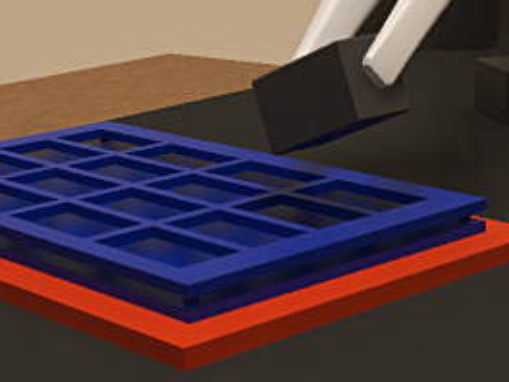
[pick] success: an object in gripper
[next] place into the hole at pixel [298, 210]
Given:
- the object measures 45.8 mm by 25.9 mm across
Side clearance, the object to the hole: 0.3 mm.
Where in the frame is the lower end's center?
(340, 134)
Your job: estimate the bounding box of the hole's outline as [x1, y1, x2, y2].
[228, 193, 372, 229]
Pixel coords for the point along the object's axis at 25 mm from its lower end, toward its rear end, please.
(320, 65)
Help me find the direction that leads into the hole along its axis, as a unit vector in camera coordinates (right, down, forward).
[0.03, 0.94, 0.35]
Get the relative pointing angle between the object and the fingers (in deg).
55 degrees
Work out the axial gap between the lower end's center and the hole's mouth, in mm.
27.7 mm
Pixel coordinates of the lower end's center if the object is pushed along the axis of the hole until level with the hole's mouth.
(340, 210)
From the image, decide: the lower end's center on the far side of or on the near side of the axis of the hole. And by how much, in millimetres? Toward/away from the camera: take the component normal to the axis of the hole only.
Unclear from this view: somewhere between 9.0 mm to the near side and 3.0 mm to the far side. I'd look again from closer, or from another side.
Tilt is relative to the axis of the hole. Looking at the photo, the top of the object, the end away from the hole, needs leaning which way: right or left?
right
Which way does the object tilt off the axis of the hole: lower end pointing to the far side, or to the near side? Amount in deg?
Near side, 16 degrees
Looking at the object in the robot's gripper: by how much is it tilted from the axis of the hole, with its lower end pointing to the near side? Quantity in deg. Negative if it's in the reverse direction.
16
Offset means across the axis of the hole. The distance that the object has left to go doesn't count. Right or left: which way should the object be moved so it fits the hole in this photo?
left
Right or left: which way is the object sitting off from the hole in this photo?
right
